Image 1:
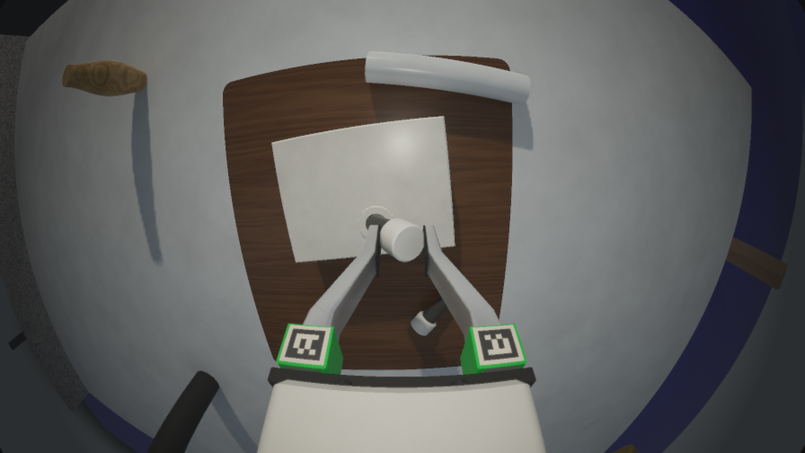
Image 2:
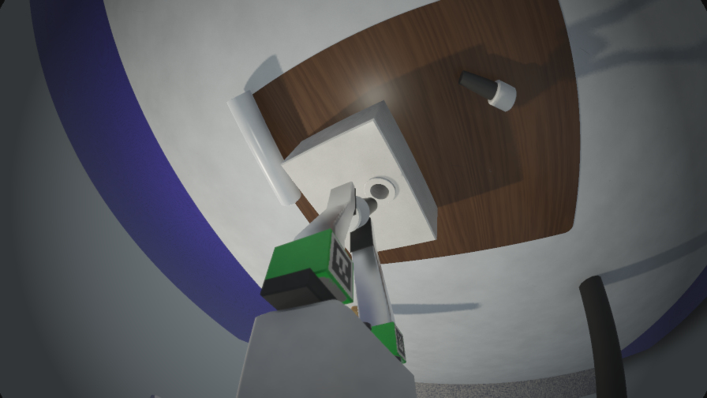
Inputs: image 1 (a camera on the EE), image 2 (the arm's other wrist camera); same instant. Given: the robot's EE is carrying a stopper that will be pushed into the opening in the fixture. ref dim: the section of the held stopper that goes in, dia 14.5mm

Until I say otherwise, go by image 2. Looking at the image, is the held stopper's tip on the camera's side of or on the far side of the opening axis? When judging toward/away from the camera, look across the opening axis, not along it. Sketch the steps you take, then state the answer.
Image 2: tip at (370, 204), opening at (379, 191)
Image 1: tip at (373, 223), opening at (376, 224)
Let g be the gap along the axis, d the offset away from image 2's camera, and s the offset to the right in image 2
s ≈ -3.6 mm
In image 2 it looks 11.0 mm out along the axis: 0.62 g + 0.78 d + 0.01 s = 11.0
In image 1 it looks -1.6 mm across the axis (right is positive): -0.96 d - 0.29 s = -1.6
Solving: g = 14.3 mm, d = 2.8 mm
So: Far side
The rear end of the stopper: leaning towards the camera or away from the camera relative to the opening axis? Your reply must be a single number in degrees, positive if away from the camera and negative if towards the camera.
-27
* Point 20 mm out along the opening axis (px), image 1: (373, 233)
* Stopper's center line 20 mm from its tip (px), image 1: (389, 232)
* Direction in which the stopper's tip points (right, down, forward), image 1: [-0.52, -0.26, 0.81]
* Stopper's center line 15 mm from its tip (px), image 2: (362, 208)
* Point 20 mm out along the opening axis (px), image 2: (374, 208)
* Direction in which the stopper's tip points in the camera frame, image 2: [0.43, -0.14, 0.89]
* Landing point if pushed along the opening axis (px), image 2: (374, 193)
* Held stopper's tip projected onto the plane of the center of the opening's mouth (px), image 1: (375, 217)
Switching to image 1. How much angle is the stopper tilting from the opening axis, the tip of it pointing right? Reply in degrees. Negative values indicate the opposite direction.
-30
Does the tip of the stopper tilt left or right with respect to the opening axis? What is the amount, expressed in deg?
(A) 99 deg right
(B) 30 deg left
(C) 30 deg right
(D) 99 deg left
B
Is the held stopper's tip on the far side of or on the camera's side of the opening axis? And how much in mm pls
4.2 mm to the camera's side
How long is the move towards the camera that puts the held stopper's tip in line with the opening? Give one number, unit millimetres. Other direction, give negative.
-4.2
